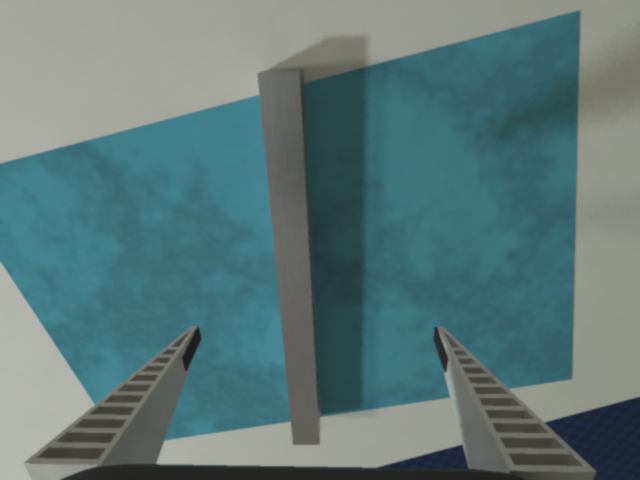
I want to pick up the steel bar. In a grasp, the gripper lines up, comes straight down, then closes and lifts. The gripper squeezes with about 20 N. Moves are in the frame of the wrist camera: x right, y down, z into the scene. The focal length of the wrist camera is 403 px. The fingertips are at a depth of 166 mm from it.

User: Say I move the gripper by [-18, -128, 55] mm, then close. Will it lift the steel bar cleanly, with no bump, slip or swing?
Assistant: No.

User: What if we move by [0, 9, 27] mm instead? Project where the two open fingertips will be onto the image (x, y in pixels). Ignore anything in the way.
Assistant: [216, 339] and [417, 340]

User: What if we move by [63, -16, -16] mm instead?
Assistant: [355, 299] and [617, 299]

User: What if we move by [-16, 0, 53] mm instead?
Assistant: [200, 310] and [376, 310]

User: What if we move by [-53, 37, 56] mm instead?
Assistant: [135, 375] and [308, 376]

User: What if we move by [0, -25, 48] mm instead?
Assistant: [226, 265] and [408, 264]

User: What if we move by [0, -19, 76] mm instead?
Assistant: [237, 272] and [397, 272]

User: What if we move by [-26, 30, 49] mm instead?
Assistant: [180, 366] and [358, 367]

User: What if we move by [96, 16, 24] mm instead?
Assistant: [416, 354] and [624, 355]
